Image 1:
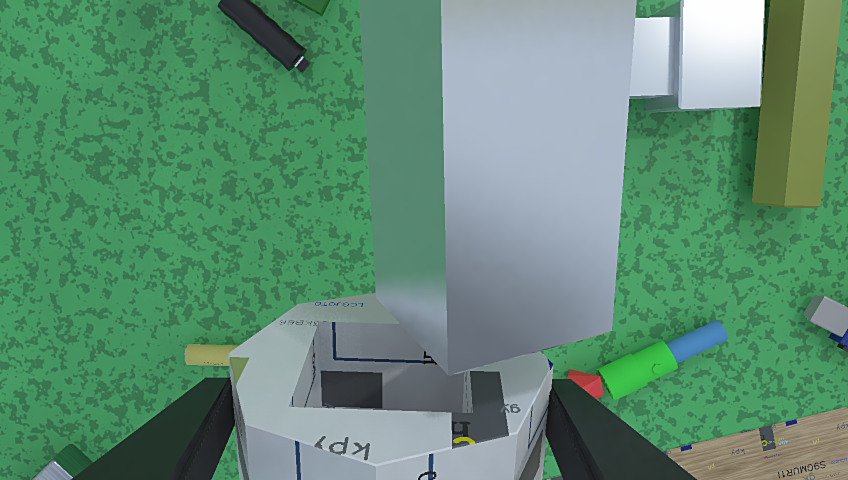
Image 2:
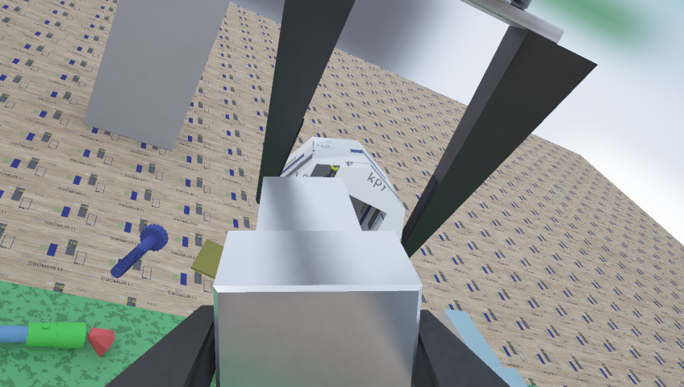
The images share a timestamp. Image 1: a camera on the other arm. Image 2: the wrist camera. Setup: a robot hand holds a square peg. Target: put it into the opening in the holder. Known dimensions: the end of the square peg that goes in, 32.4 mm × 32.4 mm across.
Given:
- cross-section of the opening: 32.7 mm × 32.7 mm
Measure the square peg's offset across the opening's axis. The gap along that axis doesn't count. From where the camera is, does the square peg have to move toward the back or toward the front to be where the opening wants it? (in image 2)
back
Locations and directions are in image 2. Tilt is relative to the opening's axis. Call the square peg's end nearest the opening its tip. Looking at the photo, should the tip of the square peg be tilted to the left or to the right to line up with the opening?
To the right.
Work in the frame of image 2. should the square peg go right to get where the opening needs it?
yes
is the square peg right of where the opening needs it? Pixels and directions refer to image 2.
no
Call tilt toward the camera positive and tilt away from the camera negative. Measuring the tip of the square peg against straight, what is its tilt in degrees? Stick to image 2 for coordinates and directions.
+2°
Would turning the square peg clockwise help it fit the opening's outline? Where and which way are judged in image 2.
Yes.
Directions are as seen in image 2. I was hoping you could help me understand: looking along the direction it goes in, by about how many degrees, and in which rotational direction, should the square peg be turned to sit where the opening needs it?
26° clockwise
